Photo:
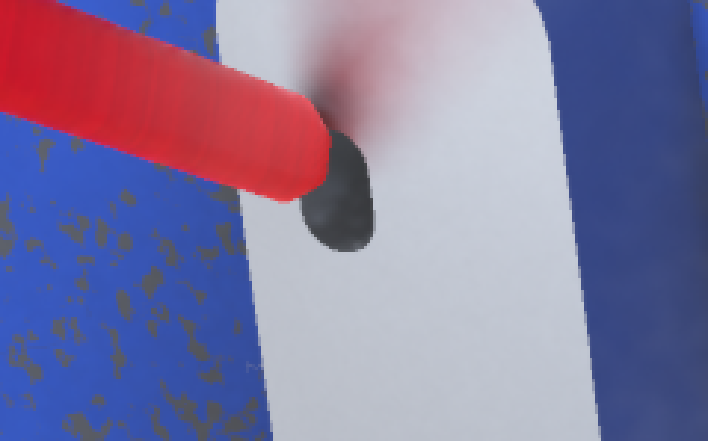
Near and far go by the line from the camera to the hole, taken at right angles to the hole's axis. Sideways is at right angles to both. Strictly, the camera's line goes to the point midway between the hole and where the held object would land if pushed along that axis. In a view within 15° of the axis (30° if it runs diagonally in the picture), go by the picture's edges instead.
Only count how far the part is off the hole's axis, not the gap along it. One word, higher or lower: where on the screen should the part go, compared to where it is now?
lower

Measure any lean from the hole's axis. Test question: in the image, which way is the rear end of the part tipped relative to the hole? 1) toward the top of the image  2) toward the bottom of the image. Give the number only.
1
